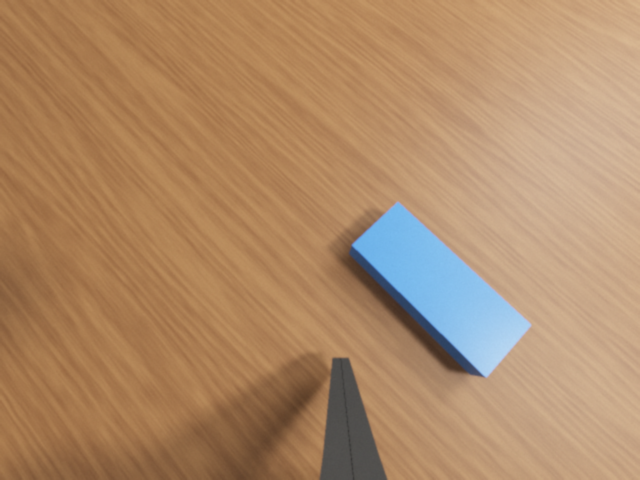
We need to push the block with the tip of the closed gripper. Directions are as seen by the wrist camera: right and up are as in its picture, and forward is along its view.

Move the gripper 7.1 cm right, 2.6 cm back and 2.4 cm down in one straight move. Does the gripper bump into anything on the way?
No
